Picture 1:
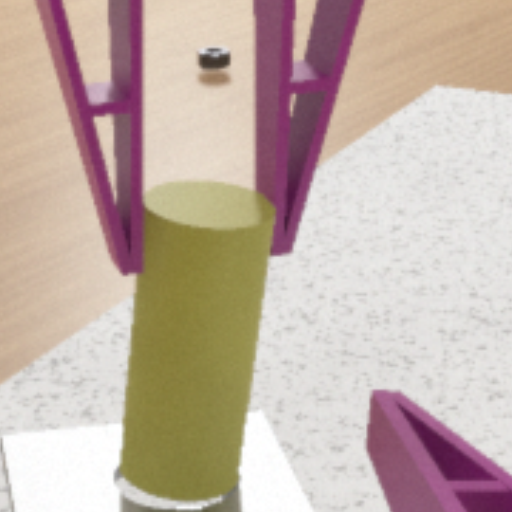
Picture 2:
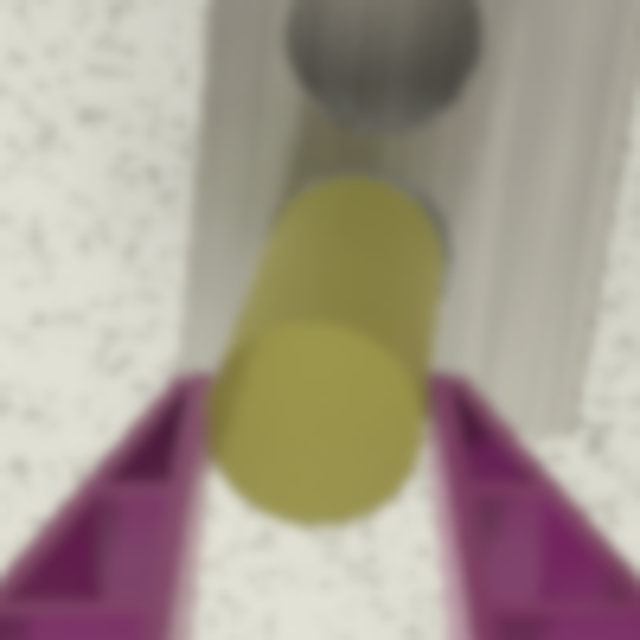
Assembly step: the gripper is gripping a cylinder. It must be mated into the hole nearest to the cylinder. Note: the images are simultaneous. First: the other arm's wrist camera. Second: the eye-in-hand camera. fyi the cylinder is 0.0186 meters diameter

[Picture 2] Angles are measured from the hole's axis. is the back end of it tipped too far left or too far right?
left
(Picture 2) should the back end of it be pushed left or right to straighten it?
right
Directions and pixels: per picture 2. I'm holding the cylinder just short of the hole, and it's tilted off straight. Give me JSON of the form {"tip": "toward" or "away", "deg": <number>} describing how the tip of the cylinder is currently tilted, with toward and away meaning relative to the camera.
{"tip": "away", "deg": 3}
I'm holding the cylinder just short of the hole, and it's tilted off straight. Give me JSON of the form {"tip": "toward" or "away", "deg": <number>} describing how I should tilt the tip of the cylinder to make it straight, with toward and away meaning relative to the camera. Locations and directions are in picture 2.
{"tip": "toward", "deg": 3}
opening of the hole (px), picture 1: [176, 476]
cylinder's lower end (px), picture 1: [179, 469]
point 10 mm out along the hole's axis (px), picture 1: [176, 418]
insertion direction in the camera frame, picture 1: [0.05, 0.89, 0.46]
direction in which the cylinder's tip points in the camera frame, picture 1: [-0.05, 0.88, 0.47]
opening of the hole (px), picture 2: [358, 259]
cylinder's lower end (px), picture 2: [354, 262]
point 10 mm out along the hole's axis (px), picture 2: [360, 294]
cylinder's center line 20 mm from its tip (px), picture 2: [337, 329]
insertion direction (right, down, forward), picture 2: [0.00, -0.41, 0.91]
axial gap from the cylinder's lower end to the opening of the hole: 1.1 mm
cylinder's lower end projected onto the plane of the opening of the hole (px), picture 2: [354, 259]
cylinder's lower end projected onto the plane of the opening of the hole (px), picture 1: [179, 475]
